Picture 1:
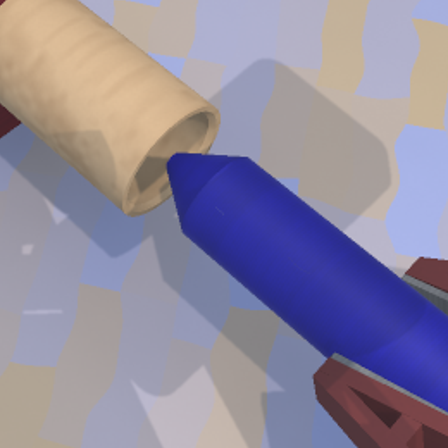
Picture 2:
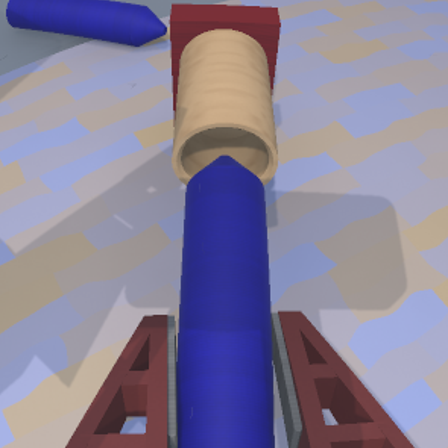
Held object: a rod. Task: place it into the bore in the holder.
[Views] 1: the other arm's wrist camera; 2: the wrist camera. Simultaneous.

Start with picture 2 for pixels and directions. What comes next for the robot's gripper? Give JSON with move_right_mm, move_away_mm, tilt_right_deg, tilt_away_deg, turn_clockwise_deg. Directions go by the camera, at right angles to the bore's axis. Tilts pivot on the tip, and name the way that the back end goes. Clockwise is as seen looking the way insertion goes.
{"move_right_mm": 0.0, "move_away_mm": 1.1, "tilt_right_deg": 0, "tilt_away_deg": 0, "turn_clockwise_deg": 0}
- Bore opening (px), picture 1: [172, 162]
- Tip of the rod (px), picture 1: [172, 160]
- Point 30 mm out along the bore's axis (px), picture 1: [286, 258]
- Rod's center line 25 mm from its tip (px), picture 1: [267, 239]
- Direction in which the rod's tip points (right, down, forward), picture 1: [-0.64, -0.60, 0.47]
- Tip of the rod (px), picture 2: [224, 160]
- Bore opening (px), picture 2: [225, 162]
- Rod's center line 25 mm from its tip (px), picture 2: [225, 234]
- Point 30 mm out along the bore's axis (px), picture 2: [225, 253]
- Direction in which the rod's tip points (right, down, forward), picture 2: [0.04, -0.90, 0.43]
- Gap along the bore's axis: 0.1 mm
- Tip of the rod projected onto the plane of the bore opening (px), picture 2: [224, 159]
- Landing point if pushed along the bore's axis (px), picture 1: [172, 159]

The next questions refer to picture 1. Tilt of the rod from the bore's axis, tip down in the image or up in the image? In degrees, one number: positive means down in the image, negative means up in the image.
0
